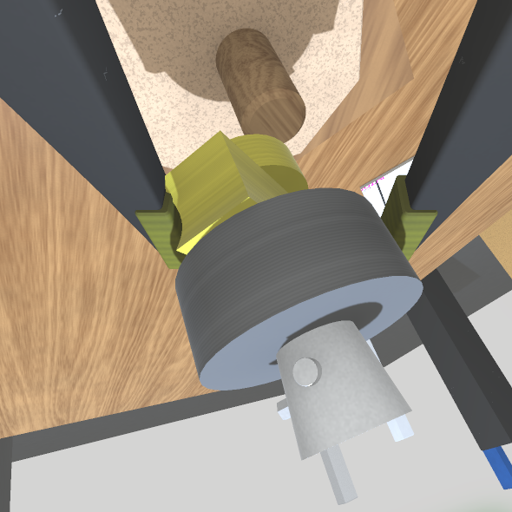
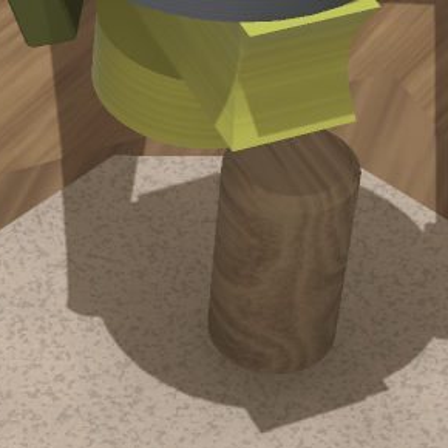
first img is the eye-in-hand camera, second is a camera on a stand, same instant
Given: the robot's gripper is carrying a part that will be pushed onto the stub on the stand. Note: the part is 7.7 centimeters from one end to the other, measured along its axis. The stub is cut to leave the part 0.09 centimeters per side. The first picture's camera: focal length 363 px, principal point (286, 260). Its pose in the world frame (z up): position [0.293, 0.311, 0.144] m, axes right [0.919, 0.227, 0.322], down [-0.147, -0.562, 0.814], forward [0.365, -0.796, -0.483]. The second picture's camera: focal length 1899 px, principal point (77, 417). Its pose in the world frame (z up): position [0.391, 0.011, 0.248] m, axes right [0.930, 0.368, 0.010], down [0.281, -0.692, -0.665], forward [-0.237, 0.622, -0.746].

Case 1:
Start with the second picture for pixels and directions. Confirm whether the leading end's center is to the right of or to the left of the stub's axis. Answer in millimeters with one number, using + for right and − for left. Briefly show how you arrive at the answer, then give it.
Leading end at (197, 79), stub at (292, 157)
Gap along the axis ≈ 16.4 mm
Pushed straight on, it lands at (191, 161)
Its miss has a component of 100.0 px left
Scale that way ≈ 6.29 px/mm
Offset = 100.0 / 6.29 = 15.9 mm
=> -15.9
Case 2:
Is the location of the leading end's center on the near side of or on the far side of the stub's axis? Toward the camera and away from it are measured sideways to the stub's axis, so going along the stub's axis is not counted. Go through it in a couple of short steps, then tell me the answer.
The second picture: leading end at (197, 79), stub at (292, 157)
The first picture: leading end at (243, 177), stub at (276, 124)
Let g be the gap along the axis, d the offset away from the second picture's camera, and s the offset to the right in the second picture
s ≈ -15.9 mm
In the second picture it looks 10.2 mm out along the axis: 0.76 g + 0.64 d + 0.02 s = 10.2
In the first picture it looks 9.1 mm out along the axis: 0.67 g - 0.71 d + 0.24 s = 9.1
Solving: g = 16.2 mm, d = -2.9 mm
=> Near side
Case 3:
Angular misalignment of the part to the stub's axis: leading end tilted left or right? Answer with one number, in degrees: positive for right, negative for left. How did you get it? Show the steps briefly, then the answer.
Leading end at (197, 79)
10 mm back along its center line: (204, 26)
If it were straight, that would be at (201, 25)
The difference has a component of 2.9 px right
At about 6.73 px/mm, that's 2.9 / 6.73 = 0.4 mm
Its rear end leans asin(0.4 / 10) = 2° that way, so its leading end points left
=> -2
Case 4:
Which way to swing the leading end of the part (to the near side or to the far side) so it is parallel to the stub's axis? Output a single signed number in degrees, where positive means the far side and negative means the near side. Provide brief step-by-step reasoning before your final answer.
Leading end at (197, 79)
10 mm back along its center line: (204, 26)
If it were straight, that would be at (201, 25)
The difference has a component of 0.7 px to the near side
At about 4.09 px/mm, that's 0.7 / 4.09 = 0.2 mm
Its rear end leans asin(0.2 / 10) = 1° that way, so its leading end points to the far side
=> -1
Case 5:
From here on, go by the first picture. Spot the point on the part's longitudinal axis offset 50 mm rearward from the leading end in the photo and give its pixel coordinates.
(307, 322)
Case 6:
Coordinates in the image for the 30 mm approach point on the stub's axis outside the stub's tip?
(308, 189)
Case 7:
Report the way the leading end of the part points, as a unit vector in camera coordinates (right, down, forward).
[-0.36, -0.81, 0.46]
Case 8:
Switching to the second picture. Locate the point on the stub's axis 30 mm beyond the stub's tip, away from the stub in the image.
(311, 2)
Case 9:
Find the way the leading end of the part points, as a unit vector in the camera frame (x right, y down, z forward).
[-0.05, 0.65, 0.76]
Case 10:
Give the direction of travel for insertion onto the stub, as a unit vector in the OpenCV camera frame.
[-0.01, 0.67, 0.75]
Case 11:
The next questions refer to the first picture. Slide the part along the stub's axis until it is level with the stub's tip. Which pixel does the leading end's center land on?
(230, 142)
